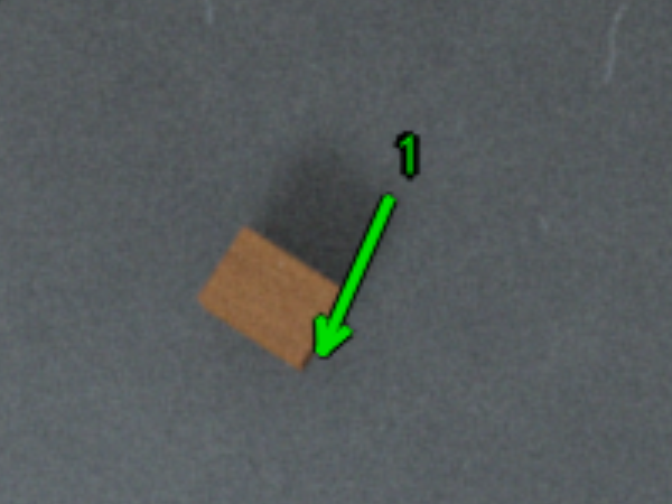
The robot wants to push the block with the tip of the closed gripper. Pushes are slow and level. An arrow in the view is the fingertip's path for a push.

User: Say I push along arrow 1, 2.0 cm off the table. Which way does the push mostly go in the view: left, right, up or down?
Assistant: down

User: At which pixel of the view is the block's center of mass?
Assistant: (274, 300)

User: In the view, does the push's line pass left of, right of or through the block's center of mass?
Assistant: Right of it

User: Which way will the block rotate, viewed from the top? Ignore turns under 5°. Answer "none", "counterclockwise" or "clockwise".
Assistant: clockwise
